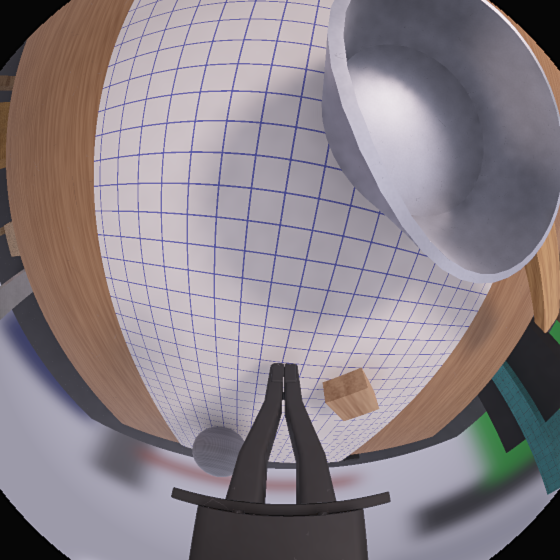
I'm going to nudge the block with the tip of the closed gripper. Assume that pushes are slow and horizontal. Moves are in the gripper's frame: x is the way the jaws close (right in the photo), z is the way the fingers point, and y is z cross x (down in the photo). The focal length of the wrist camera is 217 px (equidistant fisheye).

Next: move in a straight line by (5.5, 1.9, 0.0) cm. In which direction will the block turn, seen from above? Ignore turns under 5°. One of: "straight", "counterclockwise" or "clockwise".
clockwise

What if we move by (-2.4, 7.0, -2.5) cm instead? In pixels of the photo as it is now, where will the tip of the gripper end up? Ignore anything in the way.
(253, 442)

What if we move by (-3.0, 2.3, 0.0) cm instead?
(243, 390)
